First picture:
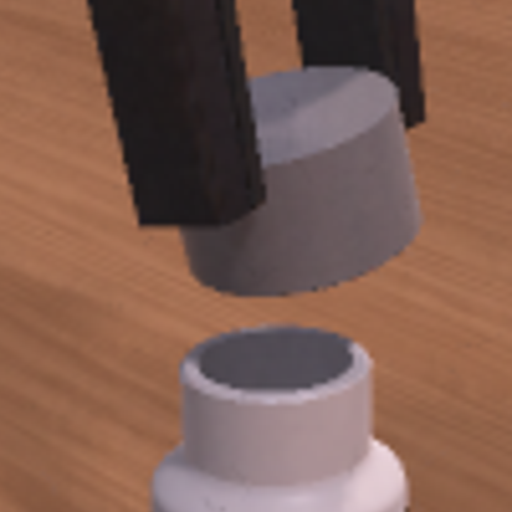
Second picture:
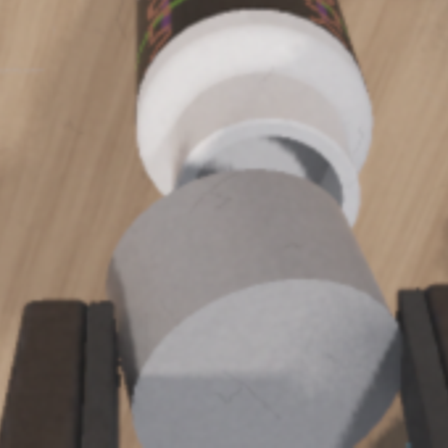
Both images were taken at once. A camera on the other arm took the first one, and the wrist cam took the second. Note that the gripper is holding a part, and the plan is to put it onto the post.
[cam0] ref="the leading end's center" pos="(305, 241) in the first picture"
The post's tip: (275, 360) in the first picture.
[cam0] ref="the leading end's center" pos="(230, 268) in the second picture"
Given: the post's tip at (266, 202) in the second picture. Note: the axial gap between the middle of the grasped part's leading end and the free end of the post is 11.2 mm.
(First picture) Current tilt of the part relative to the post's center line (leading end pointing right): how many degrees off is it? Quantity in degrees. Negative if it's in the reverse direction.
+11
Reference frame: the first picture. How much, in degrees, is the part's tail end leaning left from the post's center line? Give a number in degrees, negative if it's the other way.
+11
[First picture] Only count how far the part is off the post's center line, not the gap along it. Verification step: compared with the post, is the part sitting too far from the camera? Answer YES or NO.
YES
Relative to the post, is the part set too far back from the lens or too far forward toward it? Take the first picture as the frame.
Too far back from the lens, 3.2 mm.
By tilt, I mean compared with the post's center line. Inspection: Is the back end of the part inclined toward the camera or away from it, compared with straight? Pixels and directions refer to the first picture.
The back end is inclined 5° toward the camera.
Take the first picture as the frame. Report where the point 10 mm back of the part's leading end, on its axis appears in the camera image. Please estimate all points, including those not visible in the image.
(283, 148)
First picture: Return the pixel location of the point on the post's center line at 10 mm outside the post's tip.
(272, 264)
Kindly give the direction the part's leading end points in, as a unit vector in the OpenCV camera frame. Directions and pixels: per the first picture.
[0.18, 0.78, 0.60]
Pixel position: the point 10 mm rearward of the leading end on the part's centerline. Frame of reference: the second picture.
(259, 354)
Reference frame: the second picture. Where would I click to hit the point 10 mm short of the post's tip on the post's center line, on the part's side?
(276, 267)
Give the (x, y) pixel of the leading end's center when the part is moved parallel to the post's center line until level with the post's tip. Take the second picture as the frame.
(222, 195)
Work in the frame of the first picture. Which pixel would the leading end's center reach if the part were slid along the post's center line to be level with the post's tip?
(306, 346)
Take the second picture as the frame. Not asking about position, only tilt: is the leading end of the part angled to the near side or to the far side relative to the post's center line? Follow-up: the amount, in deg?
8° to the near side
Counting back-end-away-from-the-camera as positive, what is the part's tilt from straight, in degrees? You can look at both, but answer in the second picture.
8 degrees
